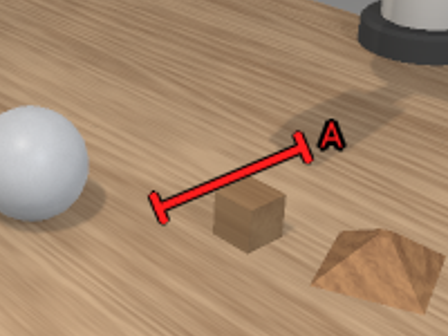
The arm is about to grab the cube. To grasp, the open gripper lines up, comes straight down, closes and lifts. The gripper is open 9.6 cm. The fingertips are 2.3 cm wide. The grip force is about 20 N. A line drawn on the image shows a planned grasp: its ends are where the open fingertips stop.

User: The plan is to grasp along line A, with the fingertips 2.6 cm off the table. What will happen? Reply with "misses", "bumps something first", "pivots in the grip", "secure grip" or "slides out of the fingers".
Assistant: misses
